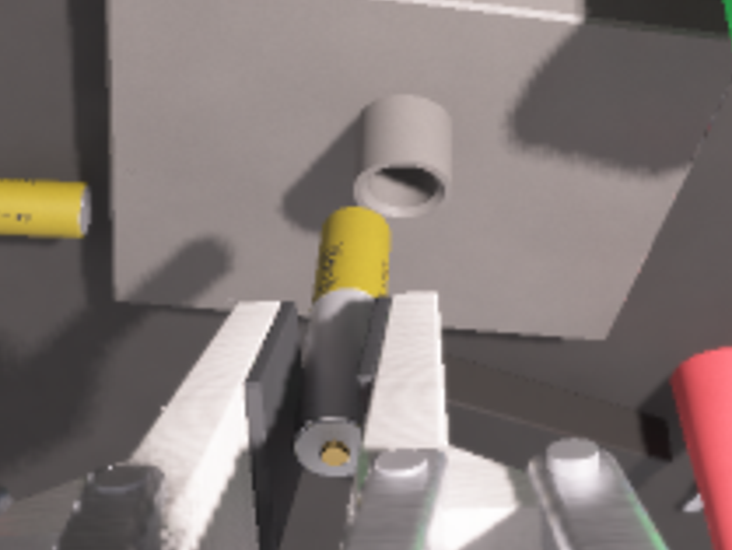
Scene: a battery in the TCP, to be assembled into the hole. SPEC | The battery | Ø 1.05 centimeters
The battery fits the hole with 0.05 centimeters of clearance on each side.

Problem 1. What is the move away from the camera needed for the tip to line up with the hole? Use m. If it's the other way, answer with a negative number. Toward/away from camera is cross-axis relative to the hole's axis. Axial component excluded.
+0.0088
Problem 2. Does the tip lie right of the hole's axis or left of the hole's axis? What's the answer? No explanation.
left
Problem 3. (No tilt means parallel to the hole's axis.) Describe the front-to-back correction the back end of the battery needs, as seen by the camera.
Leaning away from the camera
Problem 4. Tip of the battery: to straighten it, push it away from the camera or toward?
Toward
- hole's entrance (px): (403, 192)
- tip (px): (356, 233)
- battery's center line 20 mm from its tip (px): (347, 320)
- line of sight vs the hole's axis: 52 degrees
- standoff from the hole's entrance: 0.0150 m
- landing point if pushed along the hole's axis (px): (359, 156)
